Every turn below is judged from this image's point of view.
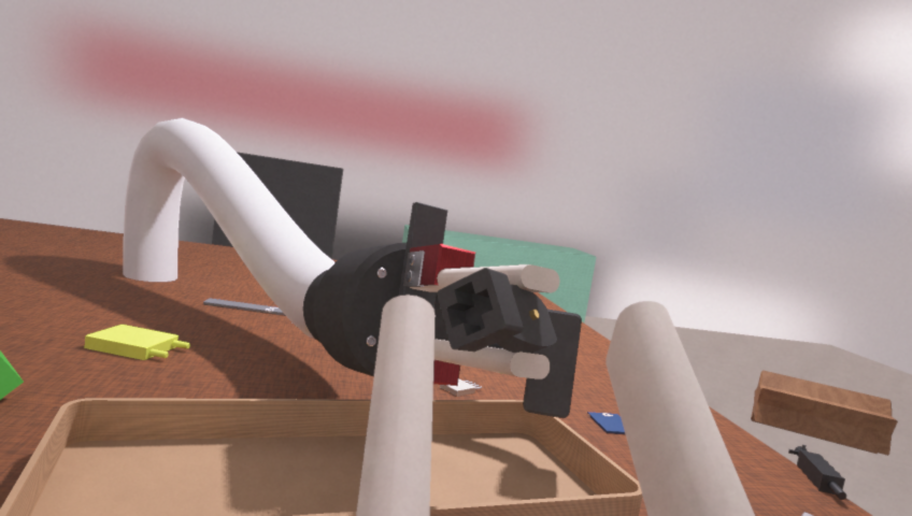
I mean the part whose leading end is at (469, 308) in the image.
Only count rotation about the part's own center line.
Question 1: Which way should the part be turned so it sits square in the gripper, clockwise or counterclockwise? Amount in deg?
27° clockwise
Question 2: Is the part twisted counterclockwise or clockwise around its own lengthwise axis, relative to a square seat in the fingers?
counterclockwise
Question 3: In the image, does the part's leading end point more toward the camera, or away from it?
toward
